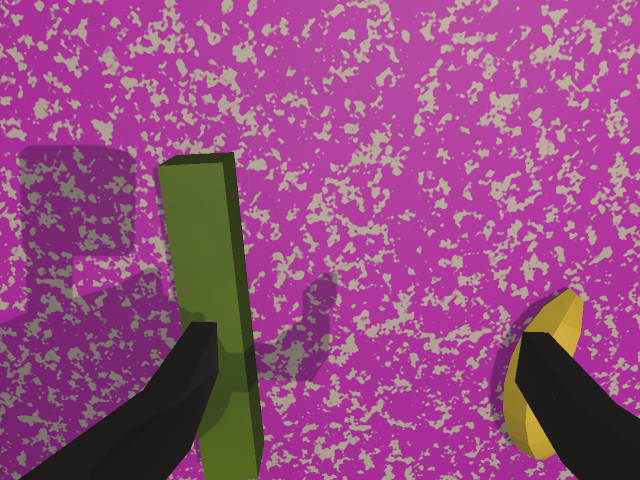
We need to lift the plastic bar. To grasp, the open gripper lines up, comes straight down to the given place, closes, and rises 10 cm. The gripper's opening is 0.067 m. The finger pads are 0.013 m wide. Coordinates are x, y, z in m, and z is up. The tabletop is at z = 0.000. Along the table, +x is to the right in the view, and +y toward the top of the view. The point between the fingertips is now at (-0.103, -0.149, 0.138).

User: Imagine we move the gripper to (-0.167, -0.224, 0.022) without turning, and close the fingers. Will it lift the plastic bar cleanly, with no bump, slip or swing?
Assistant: Yes.

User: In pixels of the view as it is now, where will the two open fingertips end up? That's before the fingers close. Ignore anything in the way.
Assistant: (141, 363) and (282, 367)
